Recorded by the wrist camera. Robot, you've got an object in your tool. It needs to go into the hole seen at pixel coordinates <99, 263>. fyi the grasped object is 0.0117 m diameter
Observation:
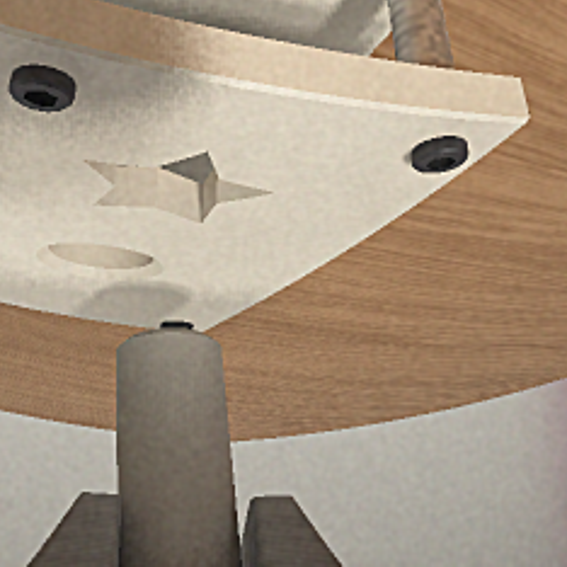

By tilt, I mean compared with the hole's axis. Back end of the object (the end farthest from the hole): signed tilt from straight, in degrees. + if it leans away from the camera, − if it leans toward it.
-12°
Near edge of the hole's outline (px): (98, 247)
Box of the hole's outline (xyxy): [46, 246, 153, 277]
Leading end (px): (168, 343)
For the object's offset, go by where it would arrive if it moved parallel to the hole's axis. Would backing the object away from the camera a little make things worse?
Yes
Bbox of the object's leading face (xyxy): [126, 327, 211, 357]
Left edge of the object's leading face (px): (125, 343)
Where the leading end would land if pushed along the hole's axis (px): (172, 277)
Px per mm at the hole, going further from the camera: 2.4
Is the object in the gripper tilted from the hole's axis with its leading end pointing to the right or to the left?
Left
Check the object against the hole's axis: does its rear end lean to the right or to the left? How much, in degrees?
5° right
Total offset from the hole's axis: 9 mm
